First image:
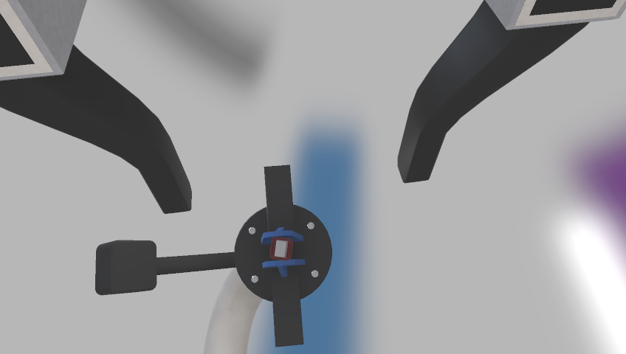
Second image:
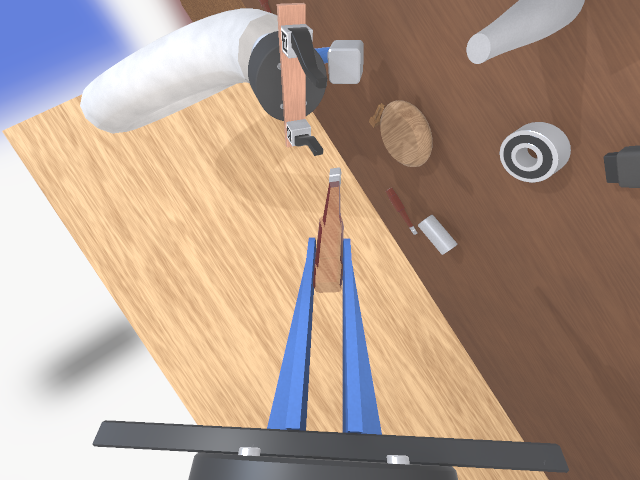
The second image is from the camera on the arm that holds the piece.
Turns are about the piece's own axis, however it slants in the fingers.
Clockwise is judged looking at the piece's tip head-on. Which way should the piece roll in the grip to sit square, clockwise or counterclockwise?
counterclockwise
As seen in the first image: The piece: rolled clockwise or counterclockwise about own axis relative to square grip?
clockwise
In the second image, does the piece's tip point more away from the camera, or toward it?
away
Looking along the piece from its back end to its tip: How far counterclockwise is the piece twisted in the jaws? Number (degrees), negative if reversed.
+12
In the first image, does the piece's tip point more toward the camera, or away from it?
toward
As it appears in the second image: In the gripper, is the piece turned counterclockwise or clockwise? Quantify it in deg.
counterclockwise, 12°
